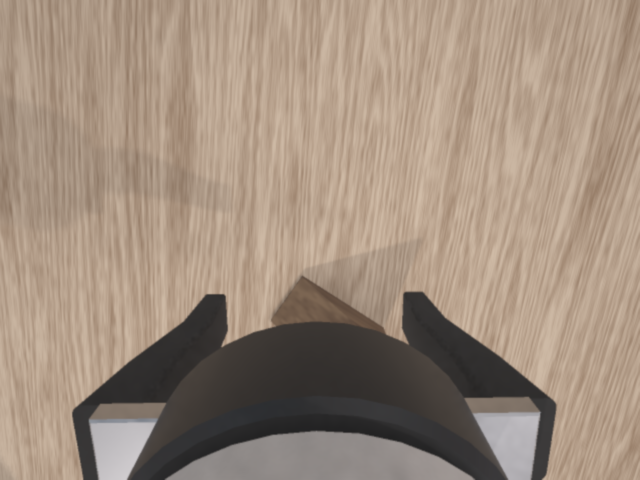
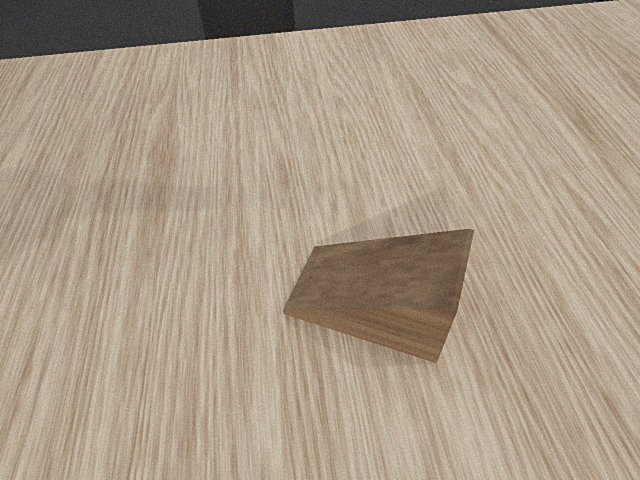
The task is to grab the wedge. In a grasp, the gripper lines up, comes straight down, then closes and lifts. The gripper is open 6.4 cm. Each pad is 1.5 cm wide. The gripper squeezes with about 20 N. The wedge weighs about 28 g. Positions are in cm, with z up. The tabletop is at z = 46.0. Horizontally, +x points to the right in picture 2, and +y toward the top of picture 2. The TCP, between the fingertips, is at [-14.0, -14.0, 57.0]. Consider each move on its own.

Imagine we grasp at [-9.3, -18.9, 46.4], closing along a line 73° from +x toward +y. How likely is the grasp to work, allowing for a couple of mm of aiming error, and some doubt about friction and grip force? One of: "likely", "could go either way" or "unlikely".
could go either way

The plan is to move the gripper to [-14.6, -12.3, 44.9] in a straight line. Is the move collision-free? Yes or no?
No

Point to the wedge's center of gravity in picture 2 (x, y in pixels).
[393, 289]

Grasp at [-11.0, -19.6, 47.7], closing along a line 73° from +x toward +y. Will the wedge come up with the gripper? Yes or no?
Yes

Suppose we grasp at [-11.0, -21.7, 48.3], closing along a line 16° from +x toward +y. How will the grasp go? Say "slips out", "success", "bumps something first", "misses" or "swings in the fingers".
slips out

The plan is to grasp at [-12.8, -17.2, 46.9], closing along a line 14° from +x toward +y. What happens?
It slips out of the fingers as they lift.

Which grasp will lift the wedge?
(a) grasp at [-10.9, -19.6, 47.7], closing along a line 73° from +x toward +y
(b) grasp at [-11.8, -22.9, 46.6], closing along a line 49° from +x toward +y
(a)

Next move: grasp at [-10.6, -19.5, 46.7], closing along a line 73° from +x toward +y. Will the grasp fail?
No

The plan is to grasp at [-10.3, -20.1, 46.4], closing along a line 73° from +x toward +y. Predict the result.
It's held firmly, and lifts cleanly.

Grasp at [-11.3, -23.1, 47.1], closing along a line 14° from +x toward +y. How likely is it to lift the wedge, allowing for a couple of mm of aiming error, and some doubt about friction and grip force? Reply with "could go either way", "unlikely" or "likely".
unlikely
